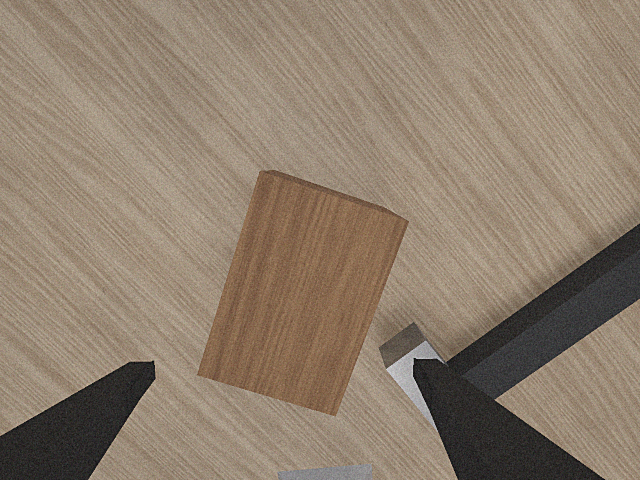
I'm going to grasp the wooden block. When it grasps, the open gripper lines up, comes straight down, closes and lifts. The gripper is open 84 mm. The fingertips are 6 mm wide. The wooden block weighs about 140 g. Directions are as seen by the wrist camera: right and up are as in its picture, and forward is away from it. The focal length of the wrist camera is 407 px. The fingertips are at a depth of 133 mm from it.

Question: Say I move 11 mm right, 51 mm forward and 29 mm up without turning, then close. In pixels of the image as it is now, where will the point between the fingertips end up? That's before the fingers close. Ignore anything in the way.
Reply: [318, 268]

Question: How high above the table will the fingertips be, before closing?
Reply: 17 mm

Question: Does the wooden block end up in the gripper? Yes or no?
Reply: Yes

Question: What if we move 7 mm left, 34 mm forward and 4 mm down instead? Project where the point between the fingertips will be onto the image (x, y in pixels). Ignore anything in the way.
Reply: [275, 351]

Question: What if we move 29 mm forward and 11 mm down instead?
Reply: [291, 372]

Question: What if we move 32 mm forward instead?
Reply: [291, 343]

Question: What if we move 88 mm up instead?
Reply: [284, 98]
